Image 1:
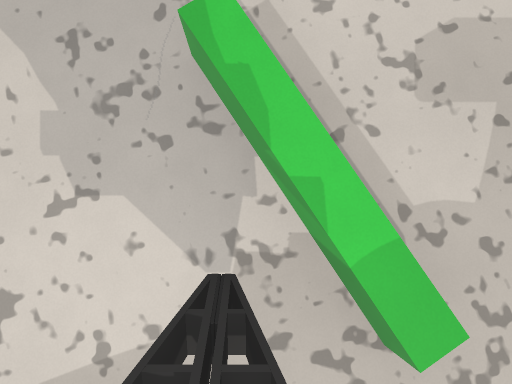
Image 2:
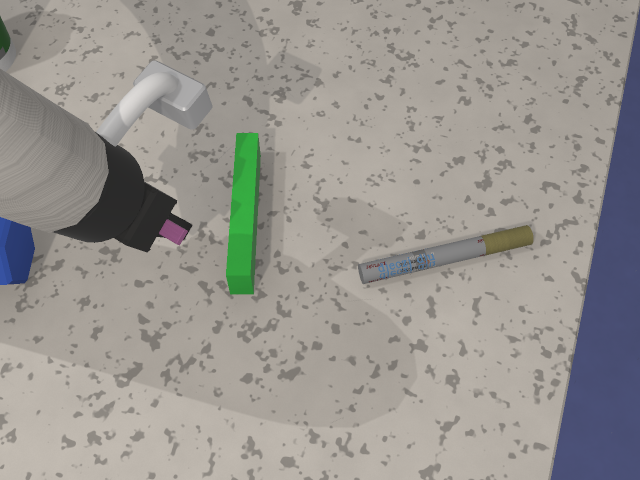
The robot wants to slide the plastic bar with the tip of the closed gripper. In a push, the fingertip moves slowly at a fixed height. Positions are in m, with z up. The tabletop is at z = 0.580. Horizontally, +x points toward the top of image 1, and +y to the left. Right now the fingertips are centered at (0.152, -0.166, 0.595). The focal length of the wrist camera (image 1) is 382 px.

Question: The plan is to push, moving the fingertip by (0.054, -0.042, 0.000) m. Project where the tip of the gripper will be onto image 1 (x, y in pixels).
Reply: (341, 137)

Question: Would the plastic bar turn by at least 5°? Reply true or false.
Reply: true
